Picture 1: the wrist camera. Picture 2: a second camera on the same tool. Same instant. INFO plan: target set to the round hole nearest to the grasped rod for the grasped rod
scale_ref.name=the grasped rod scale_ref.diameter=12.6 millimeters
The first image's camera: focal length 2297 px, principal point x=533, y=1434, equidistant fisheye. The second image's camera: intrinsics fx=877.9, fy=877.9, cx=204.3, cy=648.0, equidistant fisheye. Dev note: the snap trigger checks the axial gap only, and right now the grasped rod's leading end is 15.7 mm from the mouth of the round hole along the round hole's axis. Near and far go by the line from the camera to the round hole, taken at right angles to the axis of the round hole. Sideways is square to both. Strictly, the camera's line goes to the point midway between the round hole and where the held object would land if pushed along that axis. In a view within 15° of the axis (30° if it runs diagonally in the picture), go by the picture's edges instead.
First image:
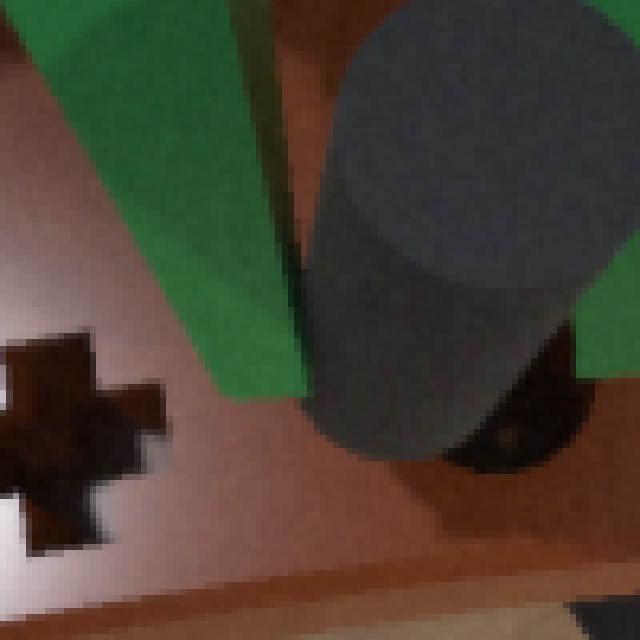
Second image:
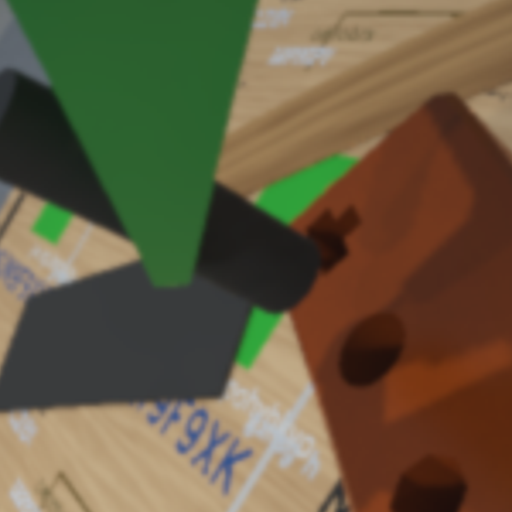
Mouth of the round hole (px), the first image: x=497, y=379
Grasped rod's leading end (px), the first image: x=396, y=358
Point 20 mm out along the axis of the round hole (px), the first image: x=500, y=325
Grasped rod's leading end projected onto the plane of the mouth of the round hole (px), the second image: x=358, y=324
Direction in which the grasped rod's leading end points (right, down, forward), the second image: [0.73, 0.13, 0.67]
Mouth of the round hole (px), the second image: x=371, y=348
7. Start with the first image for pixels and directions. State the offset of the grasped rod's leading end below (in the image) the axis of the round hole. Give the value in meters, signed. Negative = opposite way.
0.0012
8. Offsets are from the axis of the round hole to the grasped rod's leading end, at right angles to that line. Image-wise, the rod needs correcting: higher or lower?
Higher
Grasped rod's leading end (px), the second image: x=287, y=275
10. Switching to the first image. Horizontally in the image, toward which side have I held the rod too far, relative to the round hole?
The left.
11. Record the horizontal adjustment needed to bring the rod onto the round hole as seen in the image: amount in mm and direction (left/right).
6.0 mm right
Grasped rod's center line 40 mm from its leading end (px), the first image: x=474, y=192
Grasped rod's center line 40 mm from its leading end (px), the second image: x=54, y=148
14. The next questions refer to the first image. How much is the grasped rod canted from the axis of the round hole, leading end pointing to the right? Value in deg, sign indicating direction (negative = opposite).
-6
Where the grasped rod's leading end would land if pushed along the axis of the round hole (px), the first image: x=404, y=397
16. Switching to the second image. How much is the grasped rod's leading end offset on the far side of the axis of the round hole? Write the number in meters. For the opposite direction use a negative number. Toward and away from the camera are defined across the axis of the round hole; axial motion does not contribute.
0.0058
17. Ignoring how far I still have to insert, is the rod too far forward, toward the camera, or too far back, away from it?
It's too far back.
